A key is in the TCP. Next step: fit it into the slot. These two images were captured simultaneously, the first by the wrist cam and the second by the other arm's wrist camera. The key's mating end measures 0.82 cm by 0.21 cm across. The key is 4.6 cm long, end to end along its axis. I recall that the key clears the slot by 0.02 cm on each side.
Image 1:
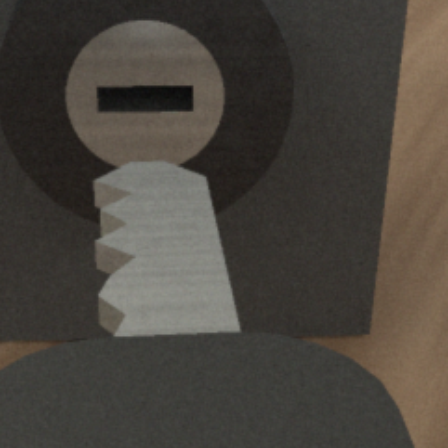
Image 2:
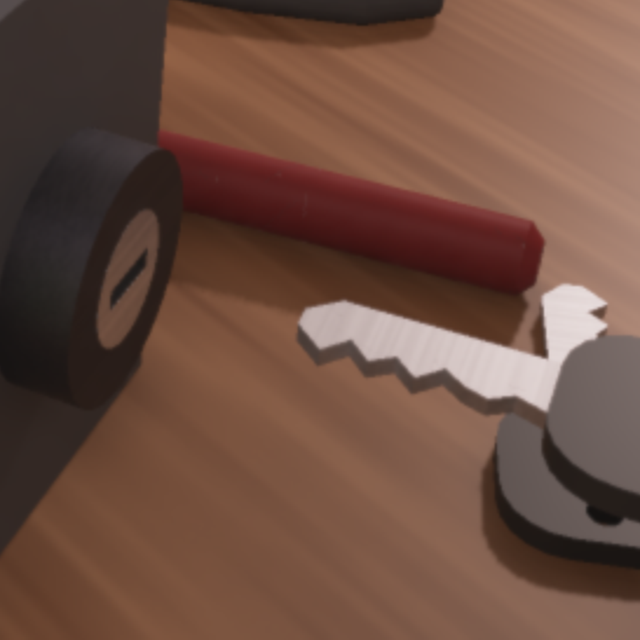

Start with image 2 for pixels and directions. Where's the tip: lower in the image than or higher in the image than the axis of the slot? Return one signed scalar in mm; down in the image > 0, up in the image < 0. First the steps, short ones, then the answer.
Tip at (301, 324), slot at (128, 278)
Gap along the axis ≈ 18.1 mm
Pushed straight in, it lands at (129, 269)
Its miss has a component of 9.6 px up in the image
Scale that way ≈ 10.22 px/mm
Offset = 9.6 / 10.22 = 0.9 mm
Answer: -0.9

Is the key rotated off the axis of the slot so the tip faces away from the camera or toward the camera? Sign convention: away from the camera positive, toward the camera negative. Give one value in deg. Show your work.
If it were straight, the key would be seen about 77° from end-on
It's seen about 80° from end-on
Its tail end leans 80 - 77 = 3° away from the camera, so its tip points toward the camera
Answer: -3

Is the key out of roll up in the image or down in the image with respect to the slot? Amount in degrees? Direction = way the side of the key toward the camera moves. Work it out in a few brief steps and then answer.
Across its tip, its midline runs from (299, 333) to (302, 316)
Matched to the slot, that would run from (299, 333) to (302, 316)
So it's rolled about 0°
Answer: 0°

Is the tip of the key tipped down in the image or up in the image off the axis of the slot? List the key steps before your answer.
Tip at (301, 324)
30 mm back along its center line: (616, 417)
If it were straight, that would be at (613, 426)
The difference has a component of 9.4 px up in the image
At about 11.25 px/mm, that's 9.4 / 11.25 = 0.8 mm
Its tail end leans asin(0.8 / 30) = 2° that way, so its tip points down in the image
Answer: Down

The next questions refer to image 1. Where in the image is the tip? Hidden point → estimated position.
(147, 174)

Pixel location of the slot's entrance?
(145, 99)

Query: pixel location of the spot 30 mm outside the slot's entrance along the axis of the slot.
(145, 264)

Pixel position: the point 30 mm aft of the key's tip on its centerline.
(177, 421)

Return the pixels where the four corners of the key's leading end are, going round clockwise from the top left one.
(130, 162), (163, 160), (163, 185), (131, 187)

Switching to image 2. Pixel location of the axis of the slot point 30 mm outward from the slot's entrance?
(418, 373)

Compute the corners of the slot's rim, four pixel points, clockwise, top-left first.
(147, 246), (145, 266), (109, 312), (110, 291)

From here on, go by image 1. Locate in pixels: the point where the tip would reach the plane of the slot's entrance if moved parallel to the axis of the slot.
(147, 87)

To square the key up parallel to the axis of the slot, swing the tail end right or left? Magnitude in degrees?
Left, 3°

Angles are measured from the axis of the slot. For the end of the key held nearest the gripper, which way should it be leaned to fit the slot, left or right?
left
